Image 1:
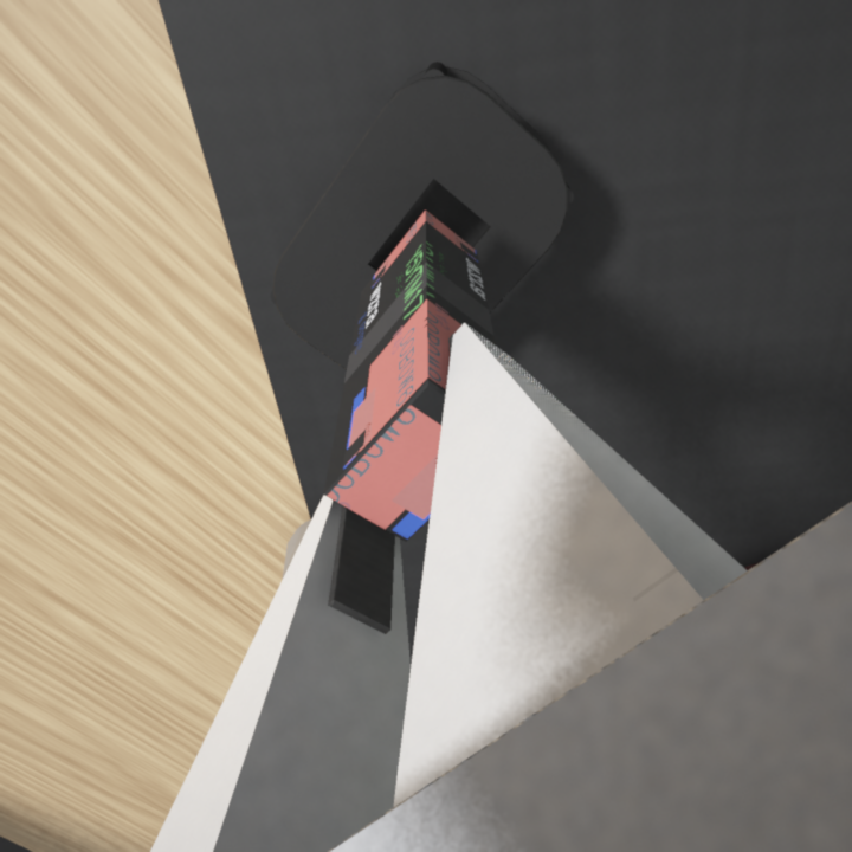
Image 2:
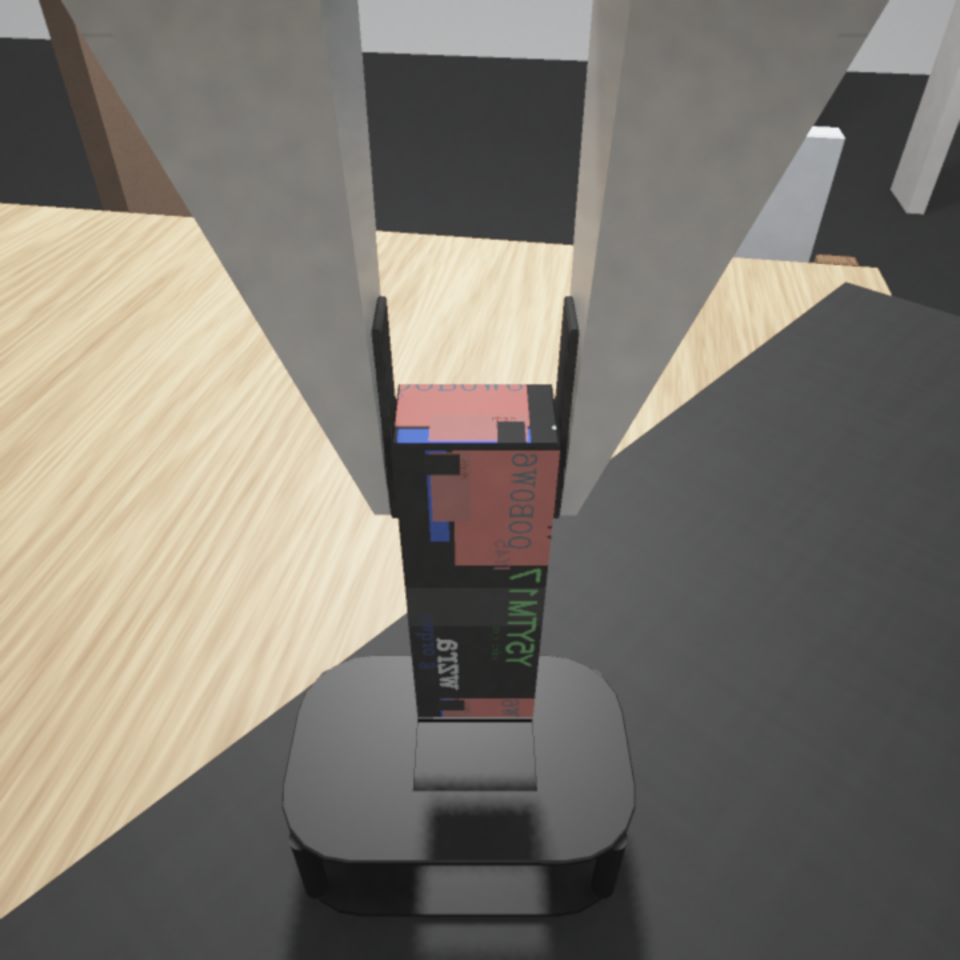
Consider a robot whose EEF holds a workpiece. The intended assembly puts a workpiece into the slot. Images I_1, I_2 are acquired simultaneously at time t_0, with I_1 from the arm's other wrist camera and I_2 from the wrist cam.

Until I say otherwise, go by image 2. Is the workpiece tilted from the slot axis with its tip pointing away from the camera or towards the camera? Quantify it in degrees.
Away, 3.4°
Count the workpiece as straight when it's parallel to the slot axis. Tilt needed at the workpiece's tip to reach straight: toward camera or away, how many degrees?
Toward, 3.4°
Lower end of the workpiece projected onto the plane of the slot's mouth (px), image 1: [422, 241]
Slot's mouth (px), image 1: [428, 245]
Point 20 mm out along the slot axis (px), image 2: [475, 697]
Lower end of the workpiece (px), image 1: [418, 271]
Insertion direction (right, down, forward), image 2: [0.00, 0.77, 0.64]
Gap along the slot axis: 21.2 mm
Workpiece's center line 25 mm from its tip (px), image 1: [417, 323]
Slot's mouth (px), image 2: [475, 753]
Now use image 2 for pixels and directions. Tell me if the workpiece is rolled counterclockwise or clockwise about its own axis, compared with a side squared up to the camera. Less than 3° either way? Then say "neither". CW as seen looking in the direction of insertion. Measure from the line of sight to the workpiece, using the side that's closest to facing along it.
neither
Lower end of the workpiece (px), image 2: [475, 687]
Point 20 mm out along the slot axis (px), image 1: [424, 274]
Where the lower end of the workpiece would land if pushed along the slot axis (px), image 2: [475, 746]
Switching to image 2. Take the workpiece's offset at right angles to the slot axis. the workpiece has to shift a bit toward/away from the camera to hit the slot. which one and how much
toward, 1.6 mm
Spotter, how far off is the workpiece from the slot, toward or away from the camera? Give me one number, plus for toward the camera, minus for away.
-1.6 mm
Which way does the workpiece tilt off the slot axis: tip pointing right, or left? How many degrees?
Right, 0.1°
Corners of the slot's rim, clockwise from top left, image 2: [417, 718], [532, 718], [537, 791], [412, 791]
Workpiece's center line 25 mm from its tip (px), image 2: [475, 608]
